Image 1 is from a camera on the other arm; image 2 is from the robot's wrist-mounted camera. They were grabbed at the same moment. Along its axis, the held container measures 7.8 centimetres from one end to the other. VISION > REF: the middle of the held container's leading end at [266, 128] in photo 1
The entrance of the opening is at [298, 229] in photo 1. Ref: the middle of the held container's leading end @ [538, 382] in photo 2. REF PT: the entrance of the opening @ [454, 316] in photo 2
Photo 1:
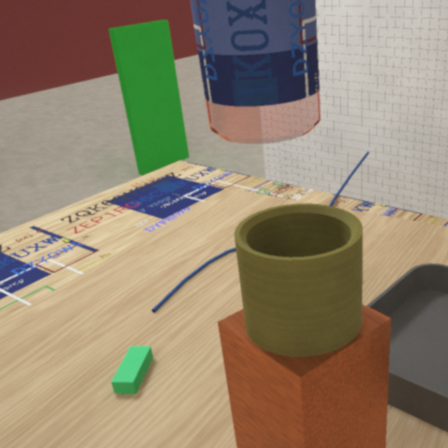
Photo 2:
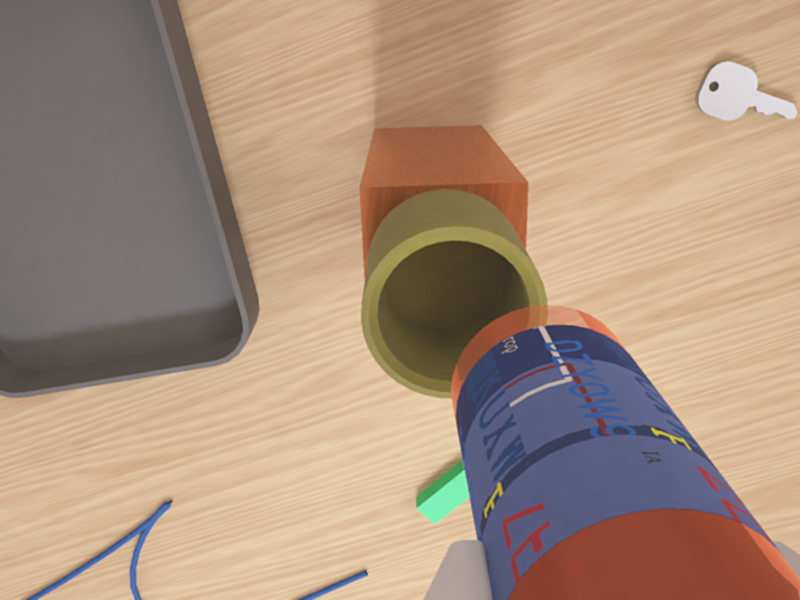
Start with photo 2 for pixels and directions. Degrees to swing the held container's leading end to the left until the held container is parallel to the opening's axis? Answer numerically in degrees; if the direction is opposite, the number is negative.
-1.3
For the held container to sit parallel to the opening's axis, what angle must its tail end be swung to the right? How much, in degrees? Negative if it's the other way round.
-1.3
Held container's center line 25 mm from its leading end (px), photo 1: [256, 29]
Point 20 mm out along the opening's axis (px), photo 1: [295, 169]
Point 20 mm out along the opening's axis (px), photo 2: [461, 356]
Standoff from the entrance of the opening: 35.6 mm
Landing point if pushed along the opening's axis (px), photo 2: [508, 305]
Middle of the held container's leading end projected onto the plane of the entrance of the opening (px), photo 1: [275, 243]
